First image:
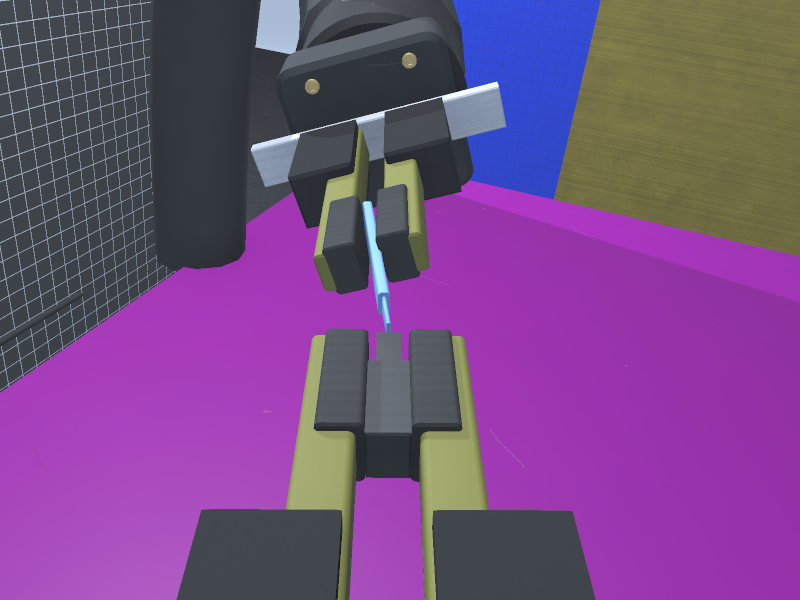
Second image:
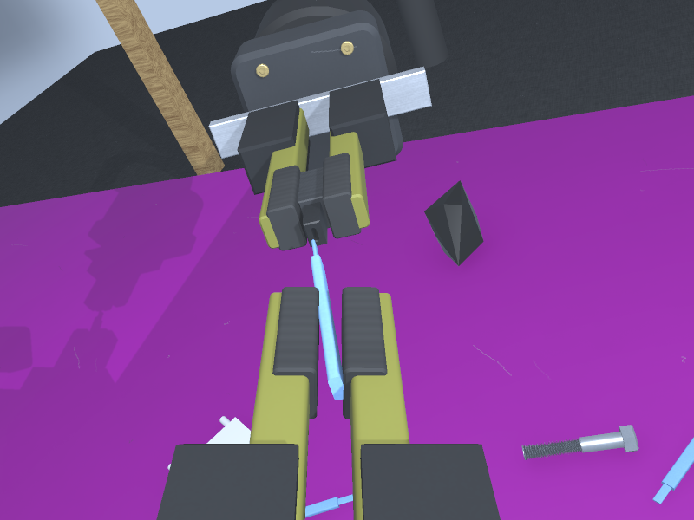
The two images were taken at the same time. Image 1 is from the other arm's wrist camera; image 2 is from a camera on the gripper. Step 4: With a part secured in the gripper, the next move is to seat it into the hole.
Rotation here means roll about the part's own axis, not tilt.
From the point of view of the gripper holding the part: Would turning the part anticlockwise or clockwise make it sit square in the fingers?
clockwise
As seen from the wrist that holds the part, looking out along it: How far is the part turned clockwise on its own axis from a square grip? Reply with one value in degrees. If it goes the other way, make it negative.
-16
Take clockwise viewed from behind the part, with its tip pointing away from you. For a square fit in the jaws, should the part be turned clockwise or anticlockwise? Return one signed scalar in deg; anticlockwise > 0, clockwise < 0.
-16
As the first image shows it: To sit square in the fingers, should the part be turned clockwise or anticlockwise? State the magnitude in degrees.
anticlockwise, 16 degrees
